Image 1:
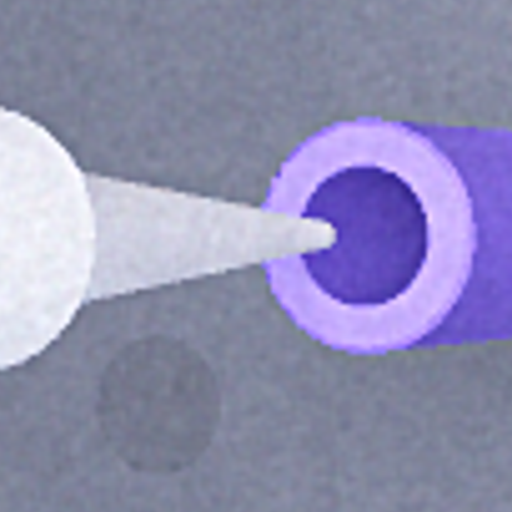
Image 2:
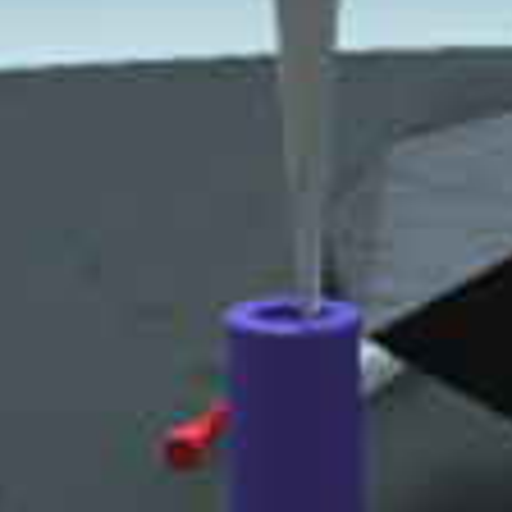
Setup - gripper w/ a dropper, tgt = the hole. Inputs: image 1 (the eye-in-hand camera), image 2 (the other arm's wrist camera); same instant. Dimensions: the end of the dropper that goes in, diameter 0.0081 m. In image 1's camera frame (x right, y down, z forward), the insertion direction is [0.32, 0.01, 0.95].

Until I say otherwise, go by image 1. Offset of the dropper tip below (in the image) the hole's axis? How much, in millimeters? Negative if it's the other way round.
-0.1
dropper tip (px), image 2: (310, 315)
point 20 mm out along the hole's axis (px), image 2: (289, 119)
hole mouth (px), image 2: (292, 312)
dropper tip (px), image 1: (322, 234)
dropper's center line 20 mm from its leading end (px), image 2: (307, 119)
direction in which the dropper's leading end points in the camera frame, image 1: [0.32, 0.01, 0.95]
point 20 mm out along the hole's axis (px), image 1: (224, 237)
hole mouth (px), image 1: (363, 236)
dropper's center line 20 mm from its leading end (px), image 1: (180, 236)
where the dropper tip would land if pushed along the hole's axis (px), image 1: (323, 234)
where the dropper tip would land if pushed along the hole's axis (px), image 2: (310, 316)
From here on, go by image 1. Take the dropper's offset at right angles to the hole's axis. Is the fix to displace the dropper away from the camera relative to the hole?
No
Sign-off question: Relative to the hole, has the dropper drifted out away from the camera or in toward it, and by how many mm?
Out away from the camera, 2.6 mm
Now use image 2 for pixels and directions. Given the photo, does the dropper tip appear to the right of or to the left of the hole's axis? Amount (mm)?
1.9 mm right
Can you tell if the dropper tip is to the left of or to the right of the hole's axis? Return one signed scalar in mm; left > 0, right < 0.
-1.9
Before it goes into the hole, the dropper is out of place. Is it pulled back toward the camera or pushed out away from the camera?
Pulled back
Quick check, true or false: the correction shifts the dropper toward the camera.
False
